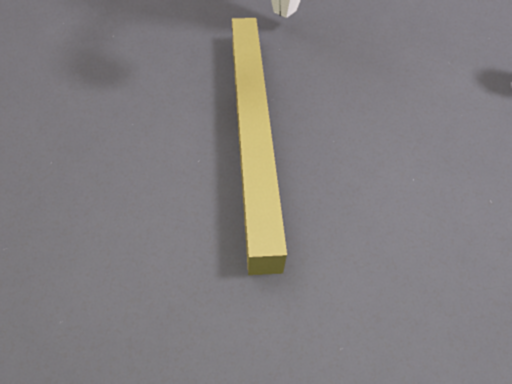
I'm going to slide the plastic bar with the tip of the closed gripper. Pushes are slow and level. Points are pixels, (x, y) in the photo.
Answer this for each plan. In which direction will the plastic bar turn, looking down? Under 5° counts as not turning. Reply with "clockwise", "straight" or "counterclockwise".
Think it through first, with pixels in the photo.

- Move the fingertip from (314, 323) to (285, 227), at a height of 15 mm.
Center of mass: (252, 122)
The line of the push goes through the center of mass.
That leaves almost no lever to turn it.
Answer: straight
